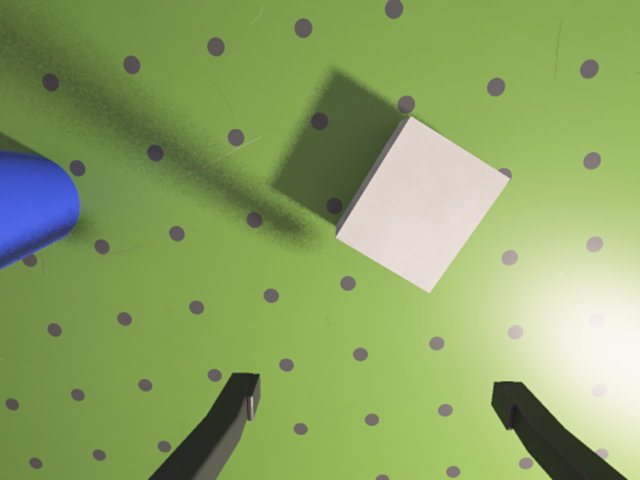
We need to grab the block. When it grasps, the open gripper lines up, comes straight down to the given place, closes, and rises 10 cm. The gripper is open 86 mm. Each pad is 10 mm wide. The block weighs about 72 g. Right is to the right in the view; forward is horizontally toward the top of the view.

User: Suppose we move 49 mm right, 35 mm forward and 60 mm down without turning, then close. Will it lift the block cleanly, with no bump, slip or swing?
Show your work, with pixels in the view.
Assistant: Open fingertips: (376, 254) and (551, 258)
Their height above the table: 5 mm
Way in: a finger hits the block at (380, 264).
Answer: No.
